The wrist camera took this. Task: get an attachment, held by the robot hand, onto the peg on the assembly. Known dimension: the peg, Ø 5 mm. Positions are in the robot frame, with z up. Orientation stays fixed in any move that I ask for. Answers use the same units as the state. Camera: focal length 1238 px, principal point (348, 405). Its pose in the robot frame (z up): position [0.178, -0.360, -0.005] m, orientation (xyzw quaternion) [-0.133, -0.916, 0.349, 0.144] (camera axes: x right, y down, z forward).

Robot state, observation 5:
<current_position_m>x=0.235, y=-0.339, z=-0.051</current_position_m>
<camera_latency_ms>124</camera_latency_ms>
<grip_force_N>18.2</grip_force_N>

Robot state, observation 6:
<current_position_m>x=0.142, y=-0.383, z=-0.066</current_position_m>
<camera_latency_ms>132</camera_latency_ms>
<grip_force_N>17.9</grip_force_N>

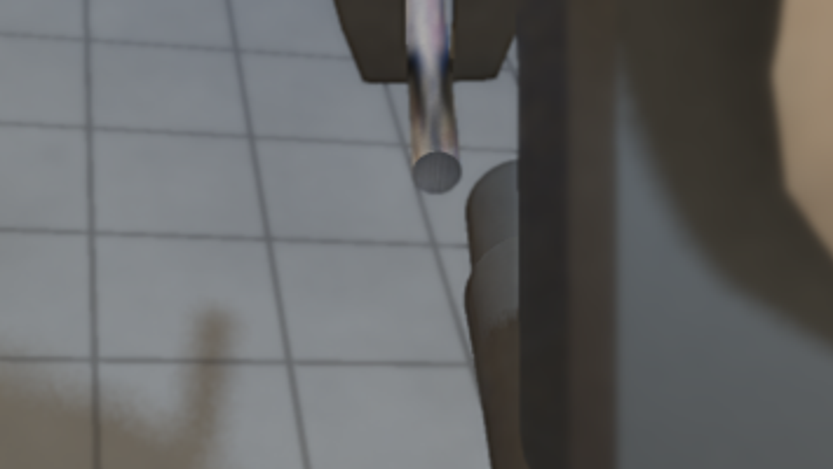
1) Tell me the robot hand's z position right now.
-0.066
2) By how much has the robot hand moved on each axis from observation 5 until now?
x=-0.093, y=-0.044, z=-0.015
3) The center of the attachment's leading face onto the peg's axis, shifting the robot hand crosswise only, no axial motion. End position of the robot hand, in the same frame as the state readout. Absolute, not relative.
x=0.150, y=-0.386, z=-0.065
